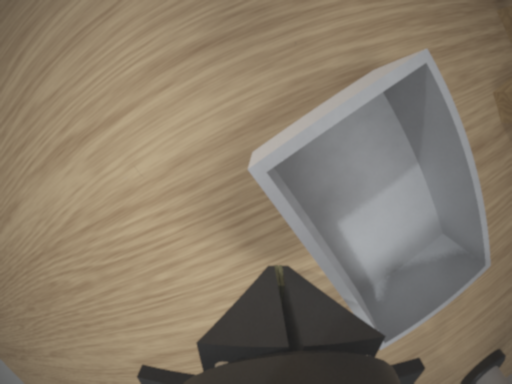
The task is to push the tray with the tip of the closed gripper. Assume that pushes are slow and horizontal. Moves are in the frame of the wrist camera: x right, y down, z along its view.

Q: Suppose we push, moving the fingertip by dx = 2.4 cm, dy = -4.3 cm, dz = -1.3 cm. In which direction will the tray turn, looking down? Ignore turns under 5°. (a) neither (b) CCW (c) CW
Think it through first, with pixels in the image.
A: The push goes from (277, 275) to (334, 189).
In the image, it goes mostly up.
The center of mass is at (386, 210).
The push's line passes left of the center of mass.
Pushing up, left of the center of mass, turns it clockwise.
Answer: c
